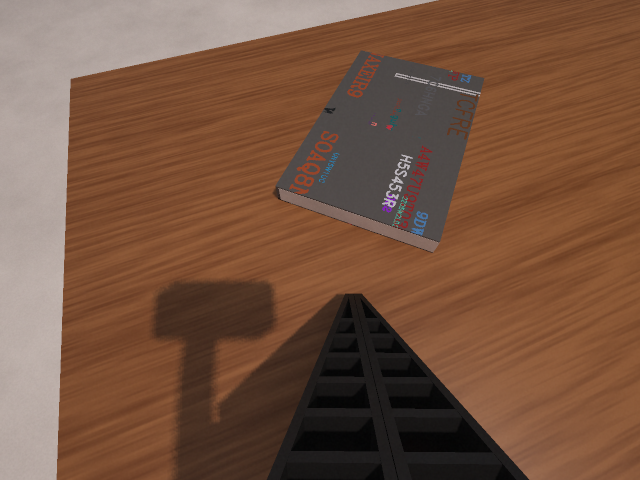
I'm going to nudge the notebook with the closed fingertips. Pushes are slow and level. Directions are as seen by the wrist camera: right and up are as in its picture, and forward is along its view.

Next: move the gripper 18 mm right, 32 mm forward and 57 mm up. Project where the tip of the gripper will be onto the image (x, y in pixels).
[377, 199]

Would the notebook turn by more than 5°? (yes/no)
no
